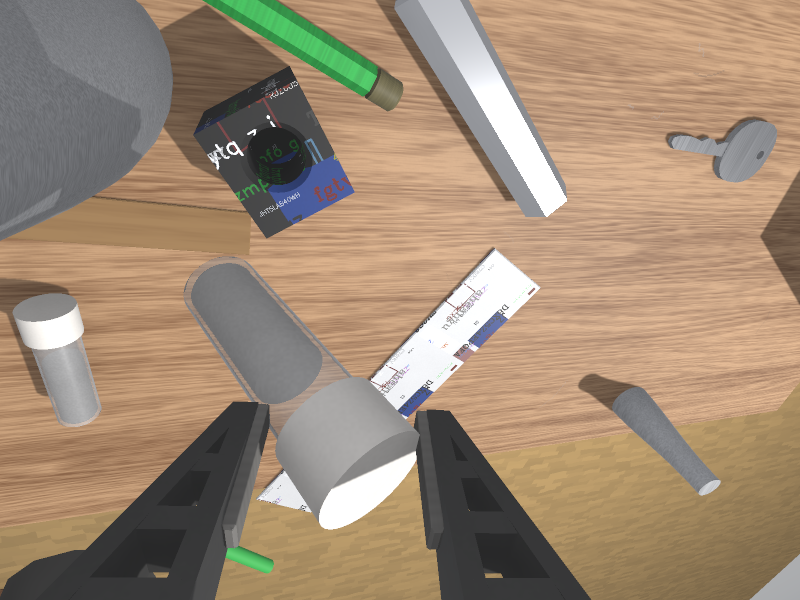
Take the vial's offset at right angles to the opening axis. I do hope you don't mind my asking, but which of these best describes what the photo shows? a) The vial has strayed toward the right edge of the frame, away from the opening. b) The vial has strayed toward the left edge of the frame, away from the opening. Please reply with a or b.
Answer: b
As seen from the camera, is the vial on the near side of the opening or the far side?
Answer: far
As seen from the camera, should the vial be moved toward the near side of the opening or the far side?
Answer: near
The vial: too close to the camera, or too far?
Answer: Too far
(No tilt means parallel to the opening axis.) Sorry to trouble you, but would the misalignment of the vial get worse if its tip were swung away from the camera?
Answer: No
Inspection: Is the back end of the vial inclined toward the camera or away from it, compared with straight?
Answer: The back end is inclined 3° away from the camera.
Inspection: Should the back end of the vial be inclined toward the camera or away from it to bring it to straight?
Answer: The back end should be inclined 3° toward the camera.
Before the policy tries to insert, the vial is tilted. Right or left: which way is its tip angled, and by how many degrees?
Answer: Left, 26 degrees
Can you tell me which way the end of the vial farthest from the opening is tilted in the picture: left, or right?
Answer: Right
